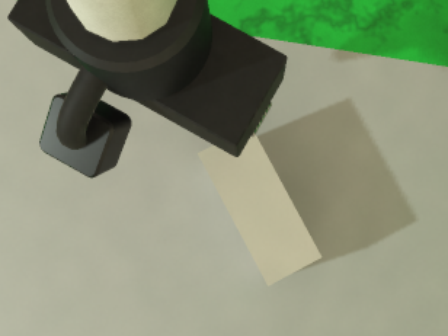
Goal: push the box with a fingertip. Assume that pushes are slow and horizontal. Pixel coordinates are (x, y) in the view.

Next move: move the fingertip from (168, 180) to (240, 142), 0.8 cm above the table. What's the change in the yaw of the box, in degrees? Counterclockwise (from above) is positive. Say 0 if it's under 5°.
-40

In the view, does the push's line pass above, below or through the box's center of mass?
Above it

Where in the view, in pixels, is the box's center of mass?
(258, 207)
